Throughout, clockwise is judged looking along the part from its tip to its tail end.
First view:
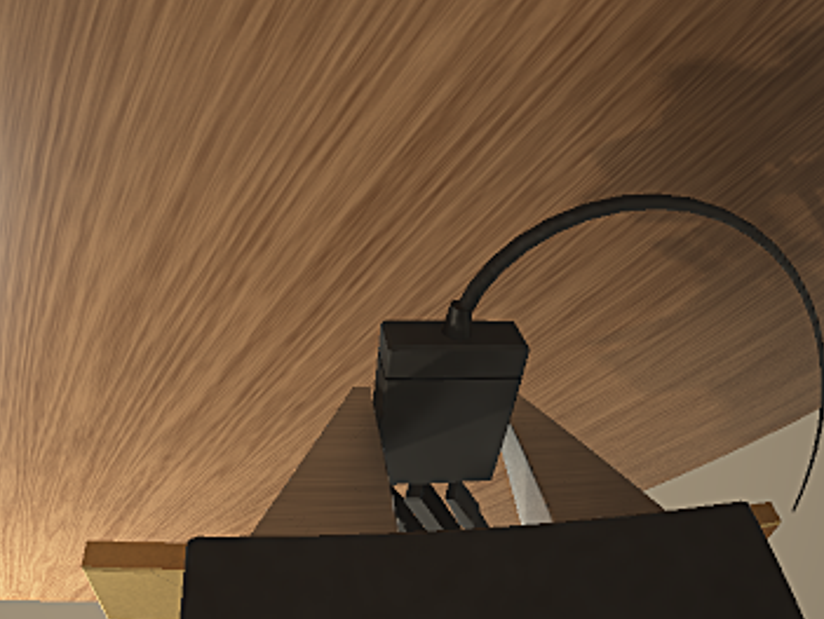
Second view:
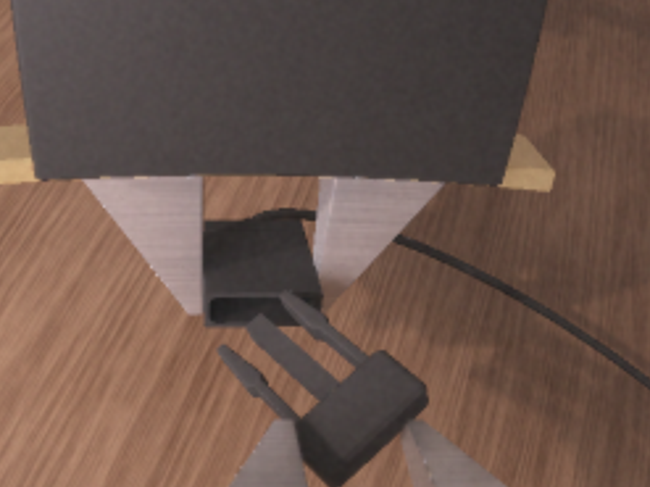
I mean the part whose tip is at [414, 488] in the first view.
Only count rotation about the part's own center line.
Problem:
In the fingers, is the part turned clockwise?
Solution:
Yes
